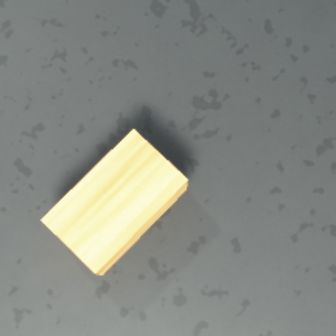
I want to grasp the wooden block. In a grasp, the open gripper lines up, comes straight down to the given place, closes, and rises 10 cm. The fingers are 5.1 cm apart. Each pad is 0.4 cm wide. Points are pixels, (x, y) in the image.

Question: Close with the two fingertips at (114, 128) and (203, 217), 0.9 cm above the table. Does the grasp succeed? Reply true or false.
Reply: true
